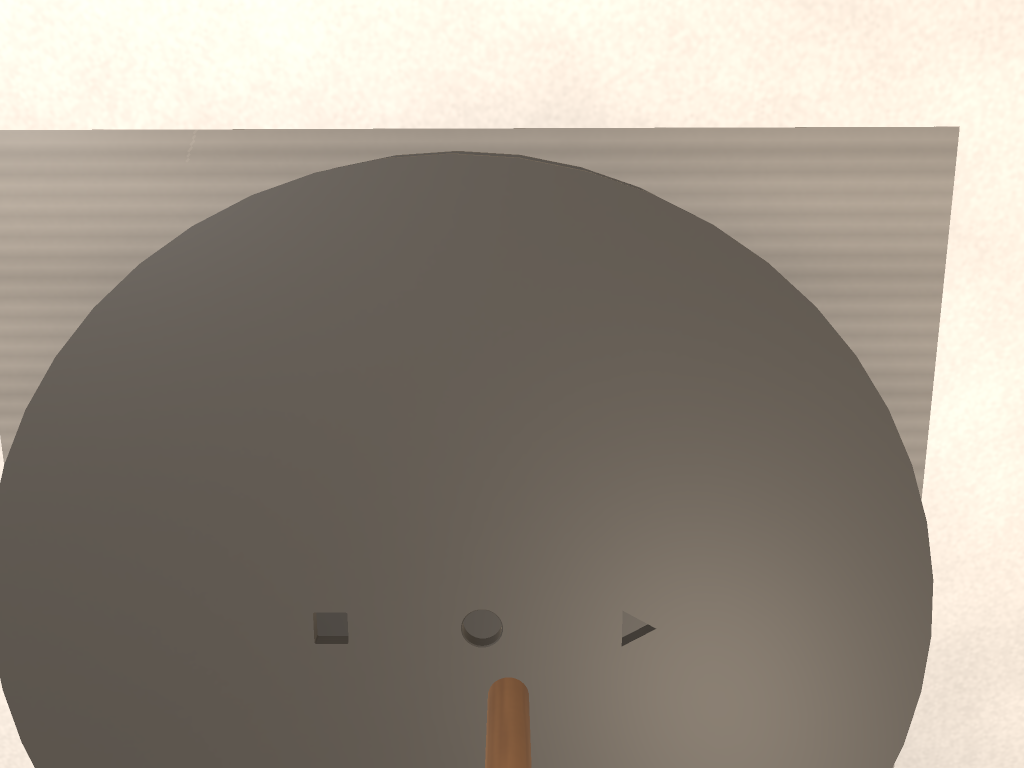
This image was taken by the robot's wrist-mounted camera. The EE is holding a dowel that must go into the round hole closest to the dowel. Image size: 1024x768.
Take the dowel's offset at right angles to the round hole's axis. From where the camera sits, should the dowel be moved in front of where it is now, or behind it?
in front
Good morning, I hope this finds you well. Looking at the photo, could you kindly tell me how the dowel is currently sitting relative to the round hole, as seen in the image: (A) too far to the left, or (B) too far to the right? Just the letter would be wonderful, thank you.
B
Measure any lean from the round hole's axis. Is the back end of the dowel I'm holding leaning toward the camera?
Yes.
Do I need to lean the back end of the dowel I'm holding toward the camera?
No.
